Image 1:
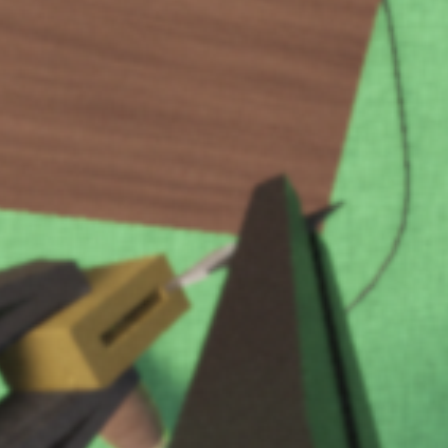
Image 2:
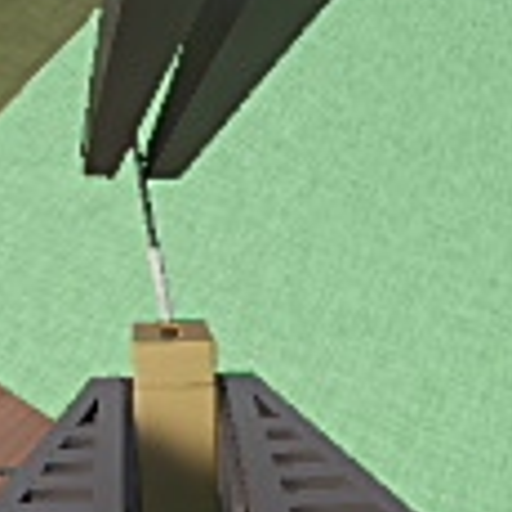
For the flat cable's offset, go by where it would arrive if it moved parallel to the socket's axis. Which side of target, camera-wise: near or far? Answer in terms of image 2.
Far.
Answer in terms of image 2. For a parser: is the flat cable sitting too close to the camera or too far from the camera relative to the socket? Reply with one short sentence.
It is too far from the camera.
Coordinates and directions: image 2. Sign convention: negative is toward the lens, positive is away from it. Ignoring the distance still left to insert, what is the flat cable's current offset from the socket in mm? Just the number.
13
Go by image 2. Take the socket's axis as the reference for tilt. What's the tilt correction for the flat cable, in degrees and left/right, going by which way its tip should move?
9° left
